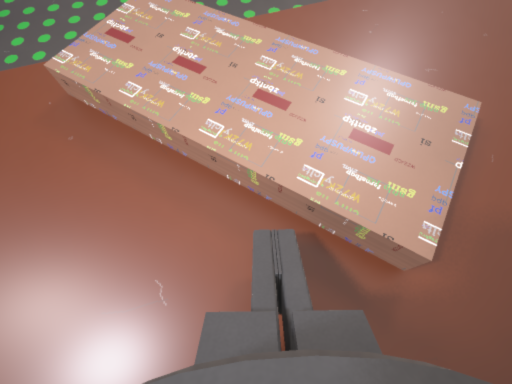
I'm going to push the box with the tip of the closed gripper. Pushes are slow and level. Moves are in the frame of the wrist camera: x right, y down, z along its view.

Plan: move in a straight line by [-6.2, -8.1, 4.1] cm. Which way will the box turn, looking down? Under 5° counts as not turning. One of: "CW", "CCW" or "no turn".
CW

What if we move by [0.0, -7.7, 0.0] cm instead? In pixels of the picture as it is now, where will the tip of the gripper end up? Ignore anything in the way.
[273, 65]
